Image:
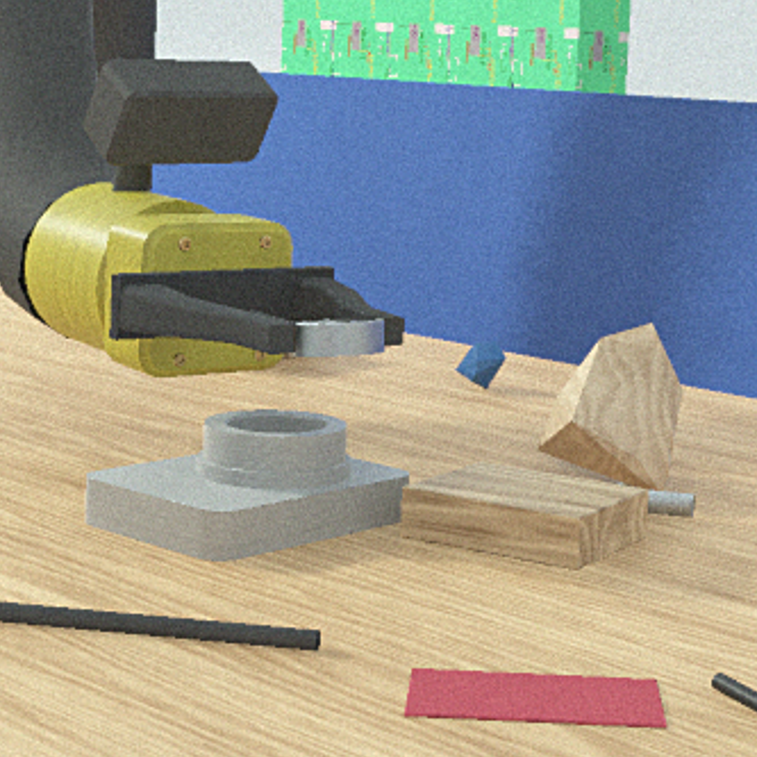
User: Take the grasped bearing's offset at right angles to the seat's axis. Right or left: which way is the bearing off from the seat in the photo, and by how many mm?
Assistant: Right, 19.2 mm

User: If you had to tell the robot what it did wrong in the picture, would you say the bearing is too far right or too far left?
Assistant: I'd say it's too far right.

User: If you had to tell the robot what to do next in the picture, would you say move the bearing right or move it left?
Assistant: I'd say move it left.

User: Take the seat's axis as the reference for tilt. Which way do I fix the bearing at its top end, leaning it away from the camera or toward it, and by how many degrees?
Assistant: Toward the camera, 6°

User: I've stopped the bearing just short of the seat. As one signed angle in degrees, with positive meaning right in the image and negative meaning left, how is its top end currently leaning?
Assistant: -4°

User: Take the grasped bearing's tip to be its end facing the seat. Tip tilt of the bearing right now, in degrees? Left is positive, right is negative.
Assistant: -4°
